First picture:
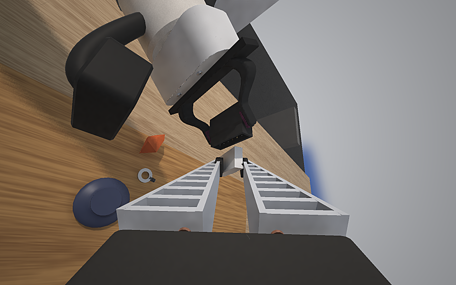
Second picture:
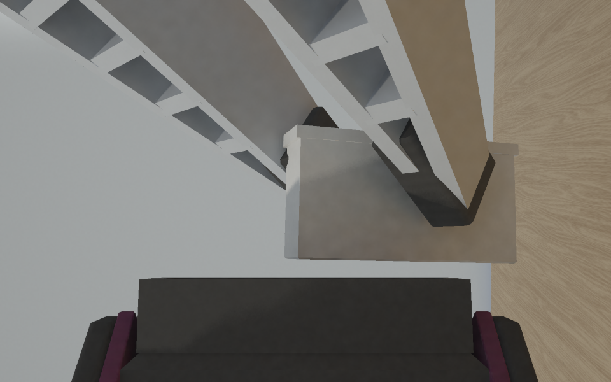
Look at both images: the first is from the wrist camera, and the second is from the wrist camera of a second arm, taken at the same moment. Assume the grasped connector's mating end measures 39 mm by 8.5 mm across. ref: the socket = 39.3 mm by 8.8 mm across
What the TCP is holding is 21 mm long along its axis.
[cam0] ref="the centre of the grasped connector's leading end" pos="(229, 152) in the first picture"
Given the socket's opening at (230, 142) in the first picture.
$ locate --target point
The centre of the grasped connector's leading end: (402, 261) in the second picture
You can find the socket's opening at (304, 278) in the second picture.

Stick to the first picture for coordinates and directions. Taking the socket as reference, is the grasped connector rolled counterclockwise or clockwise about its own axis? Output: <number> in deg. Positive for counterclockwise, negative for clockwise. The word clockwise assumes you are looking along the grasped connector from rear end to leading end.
16
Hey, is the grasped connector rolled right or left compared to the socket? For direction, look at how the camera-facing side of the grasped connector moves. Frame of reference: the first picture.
left
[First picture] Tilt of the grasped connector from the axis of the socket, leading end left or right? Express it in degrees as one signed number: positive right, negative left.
1
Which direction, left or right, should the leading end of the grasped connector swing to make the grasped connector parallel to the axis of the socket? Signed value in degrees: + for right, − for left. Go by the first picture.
-1
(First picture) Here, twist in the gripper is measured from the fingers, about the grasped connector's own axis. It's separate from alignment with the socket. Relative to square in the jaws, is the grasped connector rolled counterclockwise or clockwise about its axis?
clockwise
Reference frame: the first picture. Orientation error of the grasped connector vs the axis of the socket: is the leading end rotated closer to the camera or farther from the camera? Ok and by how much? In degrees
0°
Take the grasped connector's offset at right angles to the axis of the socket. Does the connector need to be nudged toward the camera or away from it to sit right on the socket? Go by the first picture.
Toward it
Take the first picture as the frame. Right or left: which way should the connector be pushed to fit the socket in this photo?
It should be pushed to the right.
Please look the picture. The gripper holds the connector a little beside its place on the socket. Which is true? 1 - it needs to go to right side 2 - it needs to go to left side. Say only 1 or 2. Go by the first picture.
1
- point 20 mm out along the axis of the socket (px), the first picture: (230, 162)
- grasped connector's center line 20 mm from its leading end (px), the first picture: (229, 171)
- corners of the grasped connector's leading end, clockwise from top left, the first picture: (218, 157), (234, 145), (242, 147), (225, 158)
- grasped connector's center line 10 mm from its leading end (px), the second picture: (402, 202)
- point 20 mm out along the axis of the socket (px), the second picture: (304, 141)
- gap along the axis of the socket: 2.5 mm
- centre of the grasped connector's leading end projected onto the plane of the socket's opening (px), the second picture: (402, 276)
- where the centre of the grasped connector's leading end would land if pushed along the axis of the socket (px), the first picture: (229, 150)
